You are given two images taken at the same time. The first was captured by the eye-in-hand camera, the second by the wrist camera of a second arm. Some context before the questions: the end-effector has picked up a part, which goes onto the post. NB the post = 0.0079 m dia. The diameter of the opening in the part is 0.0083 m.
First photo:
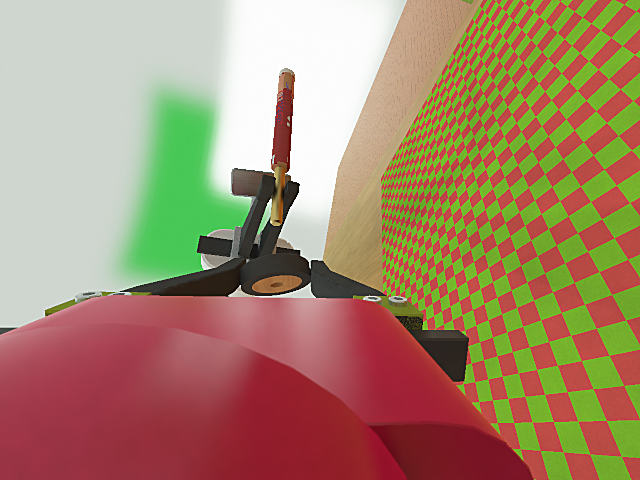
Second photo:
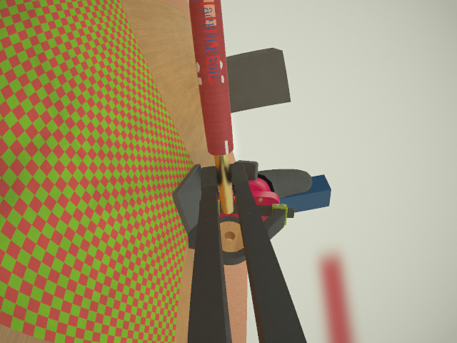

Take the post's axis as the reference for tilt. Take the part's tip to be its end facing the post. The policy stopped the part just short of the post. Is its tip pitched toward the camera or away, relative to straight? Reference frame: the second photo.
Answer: Its tip is pitched toward the camera.
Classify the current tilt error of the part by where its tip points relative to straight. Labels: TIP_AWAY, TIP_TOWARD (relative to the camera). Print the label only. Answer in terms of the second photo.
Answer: TIP_TOWARD
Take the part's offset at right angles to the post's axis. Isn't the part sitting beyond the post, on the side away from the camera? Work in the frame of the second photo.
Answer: Yes
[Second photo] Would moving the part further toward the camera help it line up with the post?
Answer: Yes
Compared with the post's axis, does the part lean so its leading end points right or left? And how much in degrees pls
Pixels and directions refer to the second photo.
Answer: 9 deg right
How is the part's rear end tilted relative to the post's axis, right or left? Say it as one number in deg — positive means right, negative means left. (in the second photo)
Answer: -9
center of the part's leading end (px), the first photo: (275, 267)
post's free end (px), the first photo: (276, 224)
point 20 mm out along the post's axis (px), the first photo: (273, 252)
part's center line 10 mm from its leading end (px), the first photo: (277, 283)
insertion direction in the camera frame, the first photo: [0.00, -0.92, 0.39]
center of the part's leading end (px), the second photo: (229, 235)
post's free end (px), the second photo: (227, 210)
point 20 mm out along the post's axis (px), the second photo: (230, 230)
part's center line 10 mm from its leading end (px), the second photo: (228, 242)
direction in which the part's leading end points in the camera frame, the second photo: [0.08, -0.77, -0.64]
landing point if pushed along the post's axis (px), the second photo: (226, 207)
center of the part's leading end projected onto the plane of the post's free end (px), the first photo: (278, 221)
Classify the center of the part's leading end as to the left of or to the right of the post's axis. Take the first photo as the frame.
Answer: right
